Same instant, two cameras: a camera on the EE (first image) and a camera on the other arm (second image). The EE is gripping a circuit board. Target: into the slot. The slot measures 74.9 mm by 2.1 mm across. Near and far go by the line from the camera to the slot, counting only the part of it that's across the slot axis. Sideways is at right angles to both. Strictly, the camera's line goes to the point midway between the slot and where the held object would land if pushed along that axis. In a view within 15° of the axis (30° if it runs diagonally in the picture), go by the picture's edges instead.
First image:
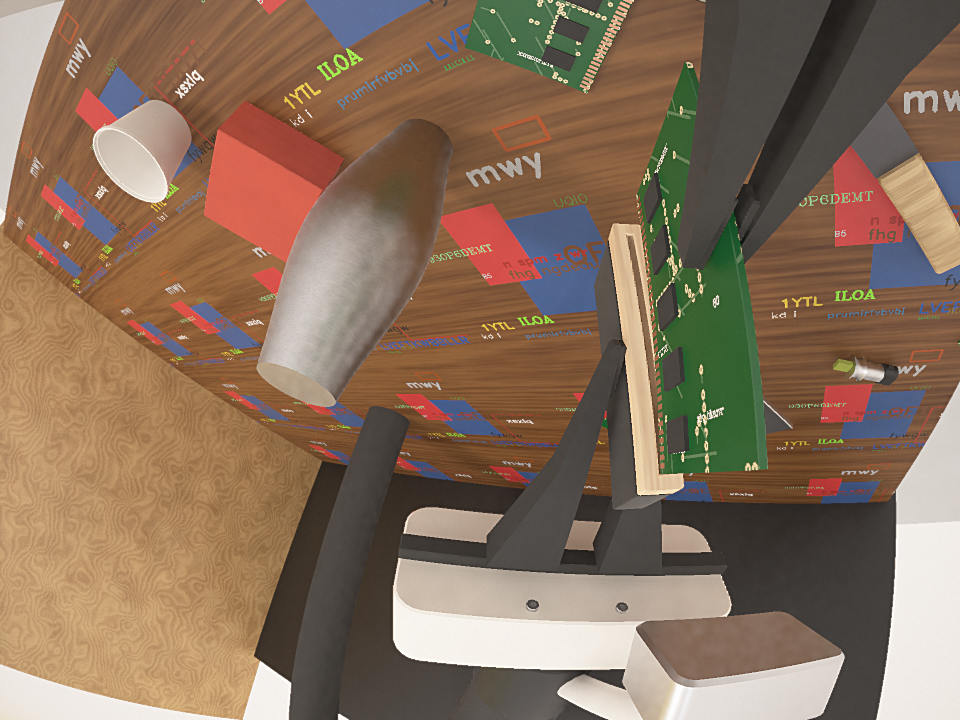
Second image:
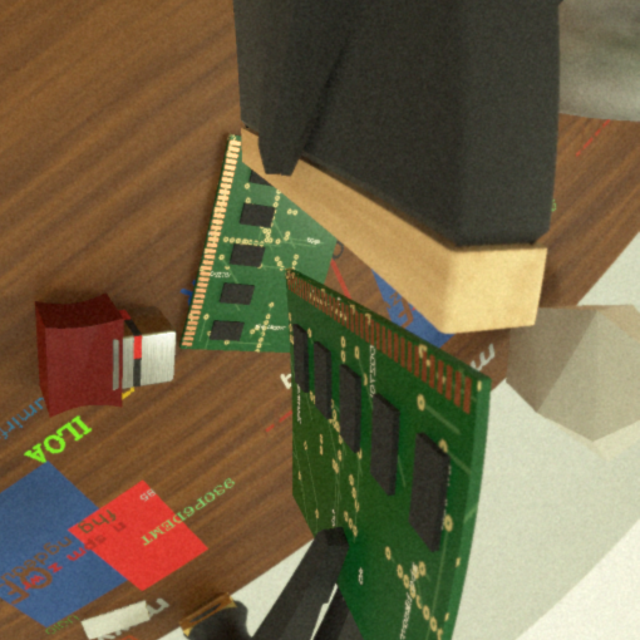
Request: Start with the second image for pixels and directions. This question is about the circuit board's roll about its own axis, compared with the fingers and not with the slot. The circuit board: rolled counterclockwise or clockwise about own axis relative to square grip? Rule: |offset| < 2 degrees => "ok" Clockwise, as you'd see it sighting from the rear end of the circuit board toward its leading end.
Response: ok

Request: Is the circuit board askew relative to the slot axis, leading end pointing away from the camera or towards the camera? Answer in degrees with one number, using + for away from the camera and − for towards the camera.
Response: 9

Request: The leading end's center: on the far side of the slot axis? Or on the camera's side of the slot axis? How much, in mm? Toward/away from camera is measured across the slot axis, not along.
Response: camera's side, 1.3 mm

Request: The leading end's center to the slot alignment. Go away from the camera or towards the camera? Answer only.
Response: away

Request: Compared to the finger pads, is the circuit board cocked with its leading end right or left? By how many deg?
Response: left, 5 degrees

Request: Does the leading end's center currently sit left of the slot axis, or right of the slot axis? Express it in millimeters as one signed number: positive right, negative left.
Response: 3.3

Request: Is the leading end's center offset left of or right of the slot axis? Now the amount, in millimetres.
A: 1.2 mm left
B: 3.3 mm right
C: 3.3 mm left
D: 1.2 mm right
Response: B

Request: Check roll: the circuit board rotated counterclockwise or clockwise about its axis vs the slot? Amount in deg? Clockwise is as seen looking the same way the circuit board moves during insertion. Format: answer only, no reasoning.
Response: 0 degrees

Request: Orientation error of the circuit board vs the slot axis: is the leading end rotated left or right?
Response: left

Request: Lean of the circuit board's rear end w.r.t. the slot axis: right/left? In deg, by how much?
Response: right, 7 degrees
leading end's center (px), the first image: (654, 324)
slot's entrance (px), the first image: (648, 340)
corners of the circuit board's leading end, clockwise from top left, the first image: (636, 201), (642, 201), (666, 467), (660, 467)
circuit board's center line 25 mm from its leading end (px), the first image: (684, 288)
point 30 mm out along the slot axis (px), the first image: (682, 281)
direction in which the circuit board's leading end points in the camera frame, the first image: [0.06, 0.24, 0.97]
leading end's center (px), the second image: (353, 302)
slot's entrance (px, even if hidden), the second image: (336, 208)
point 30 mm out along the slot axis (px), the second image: (323, 391)
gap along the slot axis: 13.8 mm
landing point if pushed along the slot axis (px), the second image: (359, 211)
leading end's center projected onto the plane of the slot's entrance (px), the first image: (640, 348)

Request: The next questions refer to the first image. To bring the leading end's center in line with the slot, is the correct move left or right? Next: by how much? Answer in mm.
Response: right, 0.7 mm

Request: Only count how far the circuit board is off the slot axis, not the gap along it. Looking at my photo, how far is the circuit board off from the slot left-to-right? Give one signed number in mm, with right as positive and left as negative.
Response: -0.7 mm
